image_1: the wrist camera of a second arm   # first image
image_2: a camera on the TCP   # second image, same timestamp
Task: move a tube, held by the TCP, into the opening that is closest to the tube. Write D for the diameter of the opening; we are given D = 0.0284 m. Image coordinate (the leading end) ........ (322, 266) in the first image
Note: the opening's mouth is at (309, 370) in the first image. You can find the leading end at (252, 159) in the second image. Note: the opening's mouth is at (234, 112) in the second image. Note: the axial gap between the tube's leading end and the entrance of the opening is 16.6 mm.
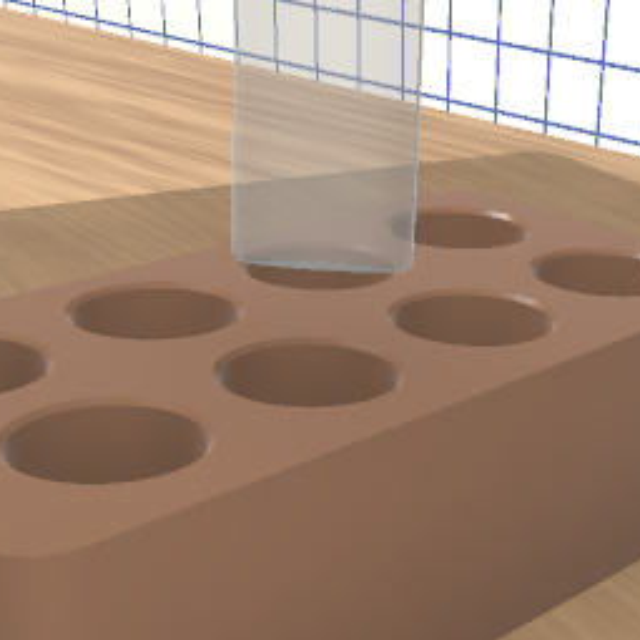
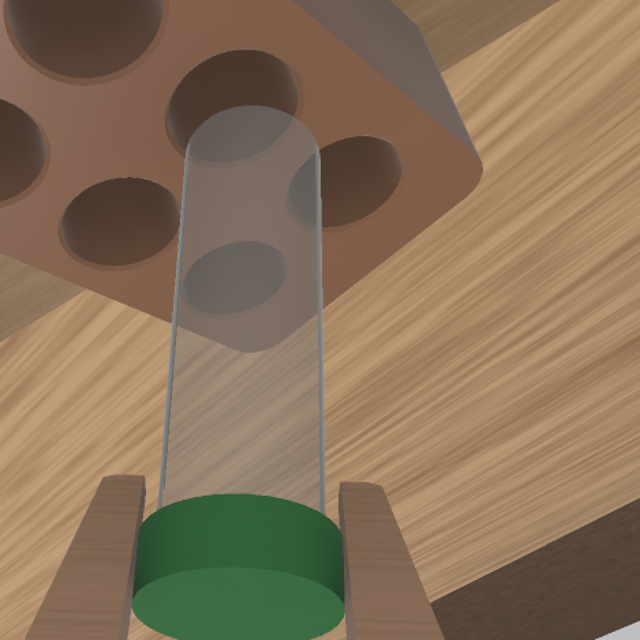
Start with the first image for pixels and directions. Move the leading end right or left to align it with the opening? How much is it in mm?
Left, 2 mm
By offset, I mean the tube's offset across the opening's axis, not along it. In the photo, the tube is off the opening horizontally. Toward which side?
The right side
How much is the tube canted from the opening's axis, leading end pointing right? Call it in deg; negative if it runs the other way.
-3
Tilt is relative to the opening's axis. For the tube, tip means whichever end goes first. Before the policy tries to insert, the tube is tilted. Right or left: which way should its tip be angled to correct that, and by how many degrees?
Right, 3 degrees
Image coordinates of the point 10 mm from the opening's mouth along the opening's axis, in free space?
(308, 308)
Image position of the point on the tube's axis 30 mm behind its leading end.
(328, 51)
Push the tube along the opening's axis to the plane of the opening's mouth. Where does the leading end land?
(325, 370)
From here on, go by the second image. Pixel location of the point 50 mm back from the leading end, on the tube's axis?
(246, 357)
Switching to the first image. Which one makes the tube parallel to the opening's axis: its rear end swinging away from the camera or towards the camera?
Towards
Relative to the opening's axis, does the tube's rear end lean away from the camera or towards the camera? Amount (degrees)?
Away, 15°
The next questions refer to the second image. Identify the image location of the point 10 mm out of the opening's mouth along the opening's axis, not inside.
(245, 145)
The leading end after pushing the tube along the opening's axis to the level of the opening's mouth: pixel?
(234, 102)
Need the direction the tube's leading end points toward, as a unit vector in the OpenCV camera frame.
[0.03, -0.89, 0.46]
